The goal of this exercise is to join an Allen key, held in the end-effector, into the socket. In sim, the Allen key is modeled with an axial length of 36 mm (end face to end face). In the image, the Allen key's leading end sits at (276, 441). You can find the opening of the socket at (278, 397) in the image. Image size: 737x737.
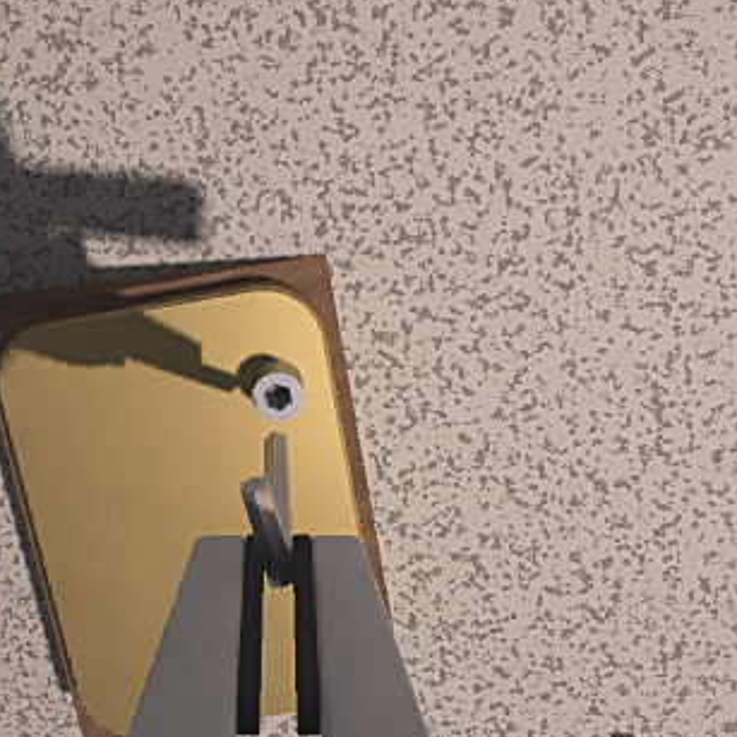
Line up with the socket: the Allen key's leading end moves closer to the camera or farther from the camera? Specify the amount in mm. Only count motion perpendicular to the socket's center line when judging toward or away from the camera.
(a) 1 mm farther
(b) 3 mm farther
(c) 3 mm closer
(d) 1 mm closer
c
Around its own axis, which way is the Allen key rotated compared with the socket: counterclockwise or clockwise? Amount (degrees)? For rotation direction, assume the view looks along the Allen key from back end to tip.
counterclockwise, 4°
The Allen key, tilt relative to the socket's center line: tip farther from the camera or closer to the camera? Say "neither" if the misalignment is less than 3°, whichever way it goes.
neither
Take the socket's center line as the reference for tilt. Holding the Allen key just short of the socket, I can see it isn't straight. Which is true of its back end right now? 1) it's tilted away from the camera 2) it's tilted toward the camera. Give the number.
1
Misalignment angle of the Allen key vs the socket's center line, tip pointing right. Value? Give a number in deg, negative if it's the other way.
-1
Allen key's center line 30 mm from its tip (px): (278, 548)
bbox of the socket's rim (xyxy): [266, 385, 290, 408]
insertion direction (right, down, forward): [0.00, -0.24, 0.97]
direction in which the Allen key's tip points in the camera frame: [-0.01, -0.28, 0.96]
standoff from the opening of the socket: 10 mm
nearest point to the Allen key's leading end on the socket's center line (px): (278, 422)
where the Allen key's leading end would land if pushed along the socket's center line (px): (276, 415)
